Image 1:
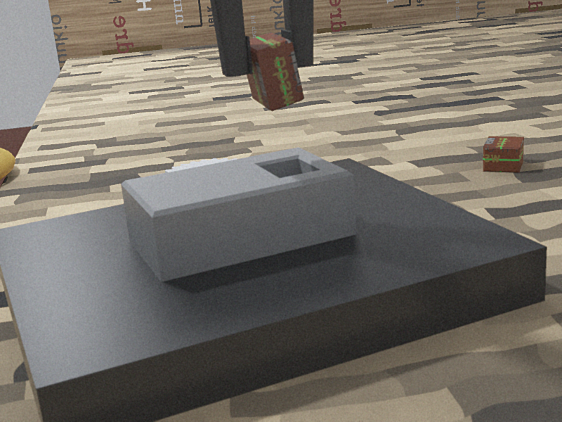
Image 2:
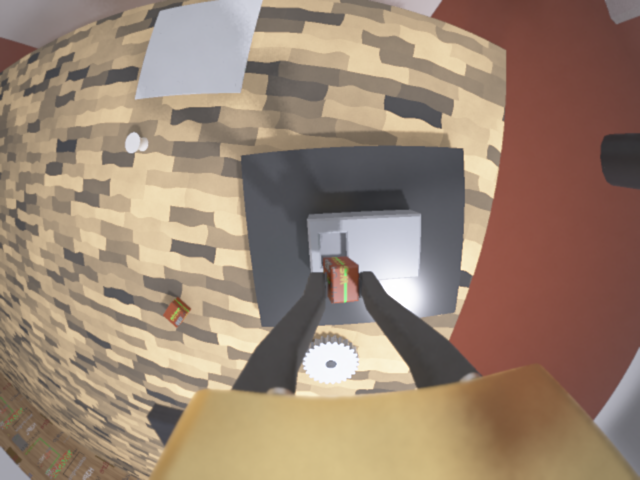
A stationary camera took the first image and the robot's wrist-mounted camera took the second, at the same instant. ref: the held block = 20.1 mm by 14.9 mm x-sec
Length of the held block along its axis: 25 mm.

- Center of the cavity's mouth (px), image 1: (289, 165)
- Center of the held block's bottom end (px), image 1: (278, 100)
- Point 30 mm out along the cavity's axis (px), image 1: (284, 92)
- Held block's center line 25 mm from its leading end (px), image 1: (264, 41)
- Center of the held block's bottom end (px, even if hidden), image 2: (334, 272)
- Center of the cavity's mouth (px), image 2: (333, 250)
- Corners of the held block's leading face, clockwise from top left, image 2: (324, 258), (345, 257), (345, 285), (324, 287)
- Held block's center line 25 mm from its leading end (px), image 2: (345, 284)
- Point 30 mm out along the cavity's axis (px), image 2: (335, 263)
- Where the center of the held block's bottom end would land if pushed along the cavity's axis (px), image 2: (333, 260)
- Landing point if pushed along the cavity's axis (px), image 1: (283, 161)

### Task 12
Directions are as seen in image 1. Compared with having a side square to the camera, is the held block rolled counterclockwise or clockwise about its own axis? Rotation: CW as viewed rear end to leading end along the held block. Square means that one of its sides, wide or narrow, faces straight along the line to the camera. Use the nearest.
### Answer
Counterclockwise

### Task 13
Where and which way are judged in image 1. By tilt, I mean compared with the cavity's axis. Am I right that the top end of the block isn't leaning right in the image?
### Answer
Yes

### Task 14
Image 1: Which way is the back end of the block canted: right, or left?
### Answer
It's canted left.

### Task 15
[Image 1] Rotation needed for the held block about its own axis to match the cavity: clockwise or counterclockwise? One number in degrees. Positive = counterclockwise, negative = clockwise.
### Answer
3

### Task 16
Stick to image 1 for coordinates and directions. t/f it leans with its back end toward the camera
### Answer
true

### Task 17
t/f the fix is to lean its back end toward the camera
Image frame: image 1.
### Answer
false

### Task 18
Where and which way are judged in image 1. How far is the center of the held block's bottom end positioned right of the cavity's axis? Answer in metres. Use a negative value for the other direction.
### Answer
-0.0026

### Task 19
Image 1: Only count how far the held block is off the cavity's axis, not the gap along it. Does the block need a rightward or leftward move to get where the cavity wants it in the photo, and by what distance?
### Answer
Rightward, 2.6 mm

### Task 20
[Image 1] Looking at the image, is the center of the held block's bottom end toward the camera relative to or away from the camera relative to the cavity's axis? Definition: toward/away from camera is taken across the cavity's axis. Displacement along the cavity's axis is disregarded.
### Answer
Away

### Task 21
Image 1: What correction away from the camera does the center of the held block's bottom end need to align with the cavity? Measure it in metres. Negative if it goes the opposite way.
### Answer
-0.0069
